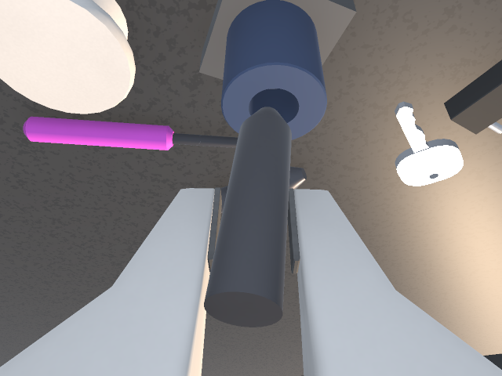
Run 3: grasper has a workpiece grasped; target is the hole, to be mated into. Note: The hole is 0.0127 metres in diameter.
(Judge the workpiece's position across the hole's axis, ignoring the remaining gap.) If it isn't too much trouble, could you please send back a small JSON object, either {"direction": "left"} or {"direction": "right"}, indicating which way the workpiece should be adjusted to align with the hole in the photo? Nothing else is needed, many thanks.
{"direction": "right"}

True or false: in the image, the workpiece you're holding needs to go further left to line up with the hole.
False

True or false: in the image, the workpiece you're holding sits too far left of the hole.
True

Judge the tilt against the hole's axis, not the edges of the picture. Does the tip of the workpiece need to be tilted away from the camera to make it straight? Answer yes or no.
no

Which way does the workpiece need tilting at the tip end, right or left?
Left

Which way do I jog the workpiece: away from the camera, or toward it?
away

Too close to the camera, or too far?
Too close.
